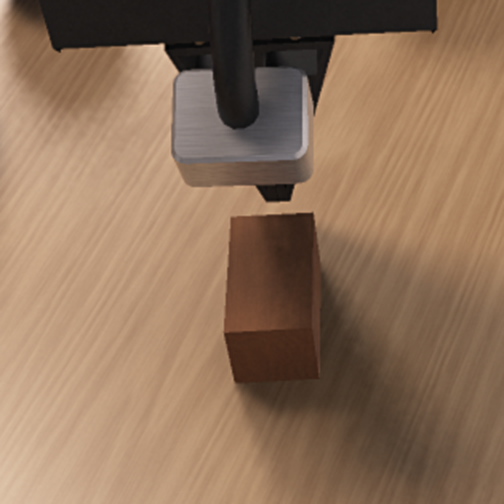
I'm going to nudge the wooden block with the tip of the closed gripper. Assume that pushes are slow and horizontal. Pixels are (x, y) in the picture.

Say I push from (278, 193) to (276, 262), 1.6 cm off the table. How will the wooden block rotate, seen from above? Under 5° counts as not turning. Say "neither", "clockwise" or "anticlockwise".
neither
